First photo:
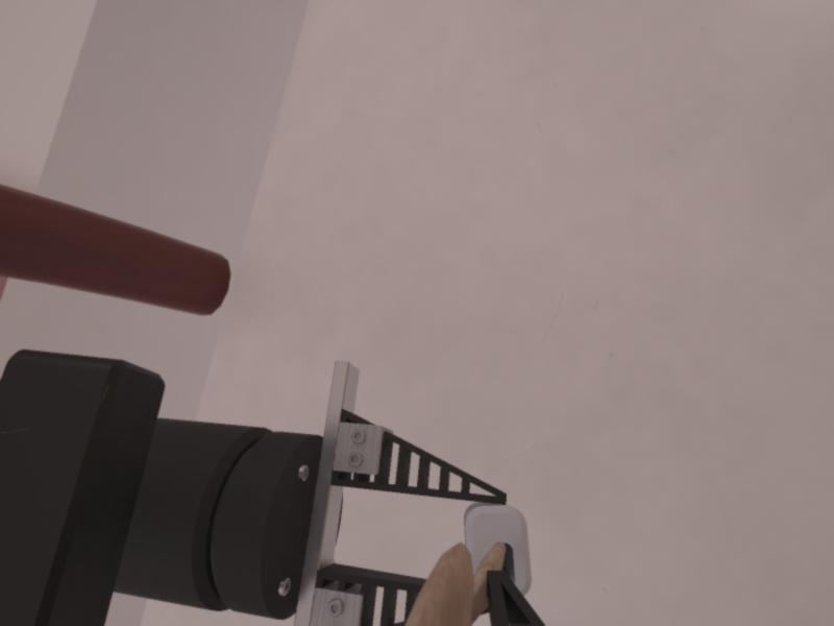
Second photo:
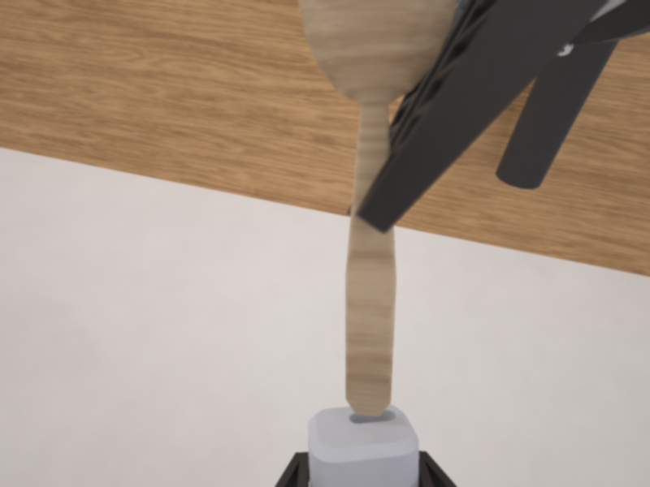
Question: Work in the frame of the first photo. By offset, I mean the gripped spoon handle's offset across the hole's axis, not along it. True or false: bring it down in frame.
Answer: True

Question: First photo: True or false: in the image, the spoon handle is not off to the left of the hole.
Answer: False

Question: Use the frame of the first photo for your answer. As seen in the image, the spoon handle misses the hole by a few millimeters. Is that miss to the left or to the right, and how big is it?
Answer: To the left, 2.6 mm

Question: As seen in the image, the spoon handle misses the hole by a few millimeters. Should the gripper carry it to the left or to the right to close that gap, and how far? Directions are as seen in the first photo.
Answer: To the right, 2.6 mm

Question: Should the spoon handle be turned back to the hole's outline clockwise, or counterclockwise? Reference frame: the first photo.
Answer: counterclockwise

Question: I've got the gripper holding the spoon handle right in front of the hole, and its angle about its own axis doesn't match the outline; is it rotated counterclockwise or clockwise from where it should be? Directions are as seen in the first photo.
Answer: It's rotated 15° clockwise from where it should be.

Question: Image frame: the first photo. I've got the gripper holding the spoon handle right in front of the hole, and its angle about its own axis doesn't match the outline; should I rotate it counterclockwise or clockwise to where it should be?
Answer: Rotate it 15° counterclockwise.

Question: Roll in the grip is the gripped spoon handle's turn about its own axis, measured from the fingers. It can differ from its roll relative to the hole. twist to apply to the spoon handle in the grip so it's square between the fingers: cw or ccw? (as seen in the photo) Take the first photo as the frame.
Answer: ccw

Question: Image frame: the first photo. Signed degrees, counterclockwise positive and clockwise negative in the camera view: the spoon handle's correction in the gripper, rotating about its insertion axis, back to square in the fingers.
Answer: 15°

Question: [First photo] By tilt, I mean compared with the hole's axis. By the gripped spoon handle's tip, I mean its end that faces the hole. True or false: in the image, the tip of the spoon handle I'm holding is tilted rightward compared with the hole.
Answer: True

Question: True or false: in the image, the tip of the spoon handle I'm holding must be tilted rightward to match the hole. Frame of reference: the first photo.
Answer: False
